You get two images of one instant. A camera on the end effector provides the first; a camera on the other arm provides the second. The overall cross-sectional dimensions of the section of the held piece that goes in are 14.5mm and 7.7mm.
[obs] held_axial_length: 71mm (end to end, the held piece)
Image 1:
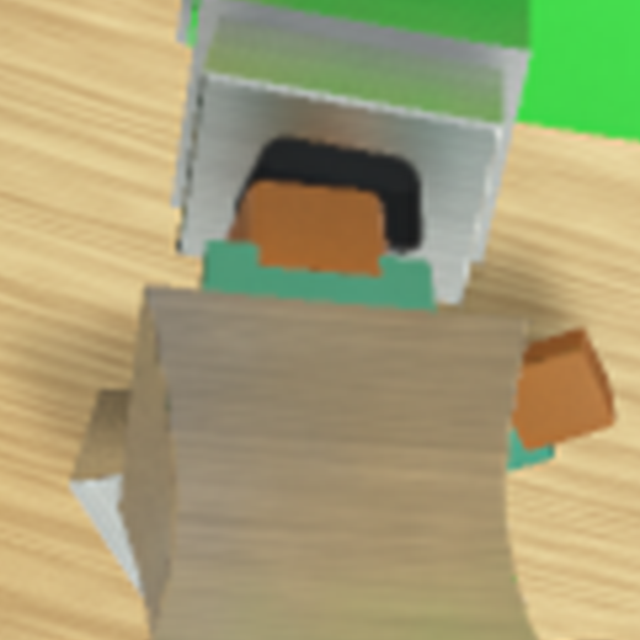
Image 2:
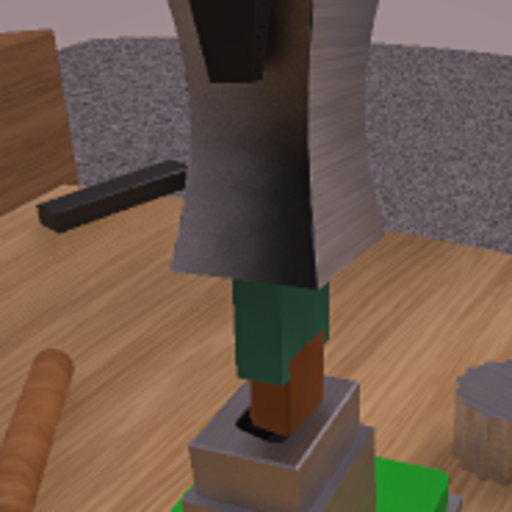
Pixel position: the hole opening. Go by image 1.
(334, 194)
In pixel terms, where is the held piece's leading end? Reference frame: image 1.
(309, 221)
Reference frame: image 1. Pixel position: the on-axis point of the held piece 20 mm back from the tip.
(315, 363)
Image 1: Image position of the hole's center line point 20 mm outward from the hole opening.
(310, 329)
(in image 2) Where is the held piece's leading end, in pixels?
(286, 413)
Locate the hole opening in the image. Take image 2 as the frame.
(276, 410)
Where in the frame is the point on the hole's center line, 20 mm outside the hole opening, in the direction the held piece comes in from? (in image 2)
(266, 301)
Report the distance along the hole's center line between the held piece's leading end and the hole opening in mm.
1.0 mm
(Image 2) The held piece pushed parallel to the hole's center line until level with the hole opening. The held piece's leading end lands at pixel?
(286, 418)
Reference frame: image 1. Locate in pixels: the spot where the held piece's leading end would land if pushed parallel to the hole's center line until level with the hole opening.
(310, 215)
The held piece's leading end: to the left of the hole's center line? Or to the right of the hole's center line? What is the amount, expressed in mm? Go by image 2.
1.5 mm right
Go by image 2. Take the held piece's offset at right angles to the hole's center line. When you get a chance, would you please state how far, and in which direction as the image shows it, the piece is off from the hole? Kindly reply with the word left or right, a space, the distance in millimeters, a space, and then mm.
right 1.5 mm
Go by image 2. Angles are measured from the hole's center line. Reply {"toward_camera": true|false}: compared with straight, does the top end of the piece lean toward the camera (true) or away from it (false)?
{"toward_camera": false}
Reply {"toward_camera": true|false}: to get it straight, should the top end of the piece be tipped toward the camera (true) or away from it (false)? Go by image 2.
{"toward_camera": true}
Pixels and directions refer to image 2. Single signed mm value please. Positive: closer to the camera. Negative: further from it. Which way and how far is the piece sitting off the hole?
2.7
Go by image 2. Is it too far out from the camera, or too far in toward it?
Too far in toward the camera, 2.7 mm.
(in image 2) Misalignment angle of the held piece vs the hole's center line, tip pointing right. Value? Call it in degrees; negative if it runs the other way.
-3
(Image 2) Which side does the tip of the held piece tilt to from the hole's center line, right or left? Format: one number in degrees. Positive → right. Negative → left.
-3
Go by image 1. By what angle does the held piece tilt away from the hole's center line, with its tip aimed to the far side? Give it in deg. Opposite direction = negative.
0
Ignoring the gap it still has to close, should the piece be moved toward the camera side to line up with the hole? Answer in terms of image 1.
Yes
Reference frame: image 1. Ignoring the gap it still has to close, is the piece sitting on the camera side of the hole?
No
